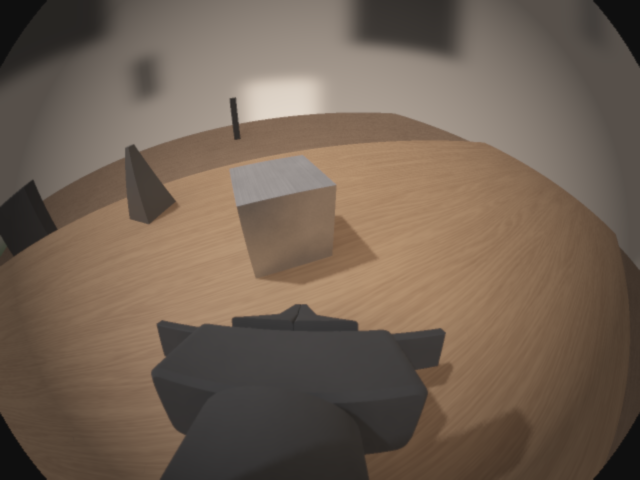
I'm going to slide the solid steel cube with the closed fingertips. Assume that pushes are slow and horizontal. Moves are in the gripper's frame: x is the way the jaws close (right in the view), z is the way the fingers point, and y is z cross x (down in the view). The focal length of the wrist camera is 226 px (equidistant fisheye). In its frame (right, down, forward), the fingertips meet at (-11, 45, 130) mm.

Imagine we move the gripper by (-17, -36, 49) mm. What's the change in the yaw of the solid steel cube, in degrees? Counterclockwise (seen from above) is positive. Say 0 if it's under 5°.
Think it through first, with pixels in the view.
The push goes from (301, 314) to (284, 246).
In the view, it goes mostly up.
The center of mass is at (279, 211). Projected to the push's height, it's at (282, 231).
The push's line passes through the center of mass.
Pushing up, through the center of mass, slides it with almost no turn.
Answer: 0

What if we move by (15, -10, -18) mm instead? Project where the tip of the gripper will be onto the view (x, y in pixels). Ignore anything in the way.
(327, 310)

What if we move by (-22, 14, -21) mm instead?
(258, 350)

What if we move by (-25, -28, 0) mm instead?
(258, 269)

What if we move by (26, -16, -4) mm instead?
(345, 292)
